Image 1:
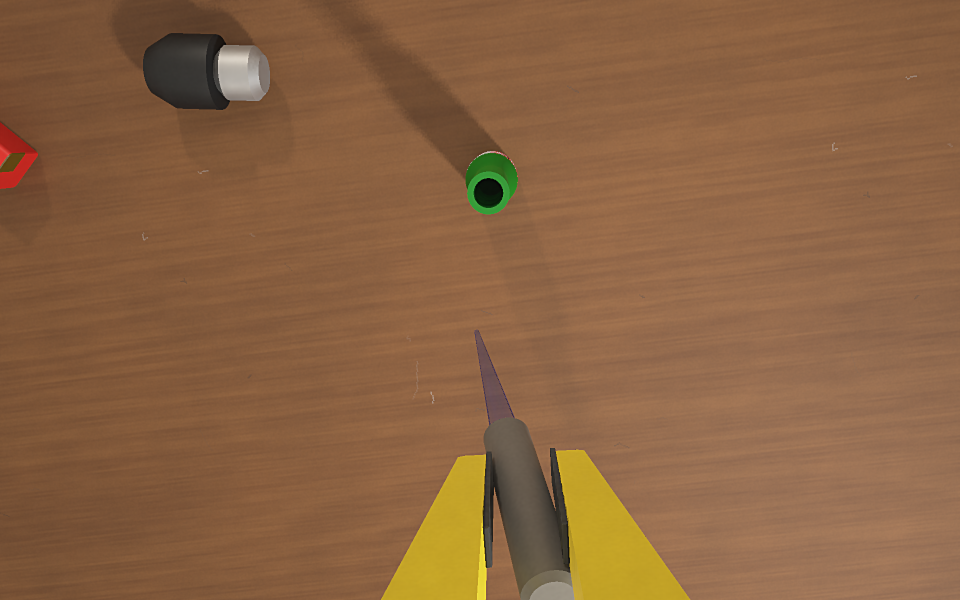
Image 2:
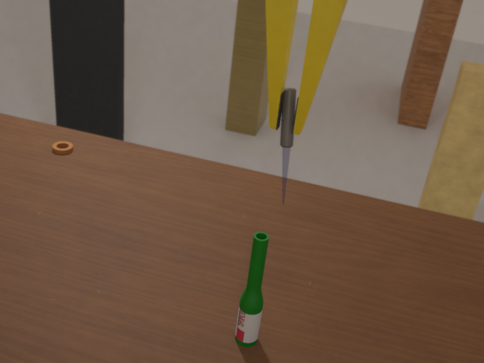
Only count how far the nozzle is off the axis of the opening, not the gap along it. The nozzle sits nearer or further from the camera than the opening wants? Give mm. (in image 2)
Further, 28.1 mm.

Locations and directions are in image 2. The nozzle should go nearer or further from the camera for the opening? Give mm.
Nearer, 28.1 mm.

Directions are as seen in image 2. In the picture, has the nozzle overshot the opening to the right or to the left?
It has overshot to the right.

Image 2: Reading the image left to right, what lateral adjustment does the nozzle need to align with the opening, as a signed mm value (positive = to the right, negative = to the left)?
-10.2 mm

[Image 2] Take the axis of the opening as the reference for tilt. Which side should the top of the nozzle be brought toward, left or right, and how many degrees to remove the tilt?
Right, 6°

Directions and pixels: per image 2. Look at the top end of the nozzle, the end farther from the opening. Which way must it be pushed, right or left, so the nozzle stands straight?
Right

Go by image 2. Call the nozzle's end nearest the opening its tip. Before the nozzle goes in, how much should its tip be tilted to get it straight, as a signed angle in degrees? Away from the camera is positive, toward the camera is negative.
+16°

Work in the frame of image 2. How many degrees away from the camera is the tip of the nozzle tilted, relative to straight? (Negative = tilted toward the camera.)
-16°
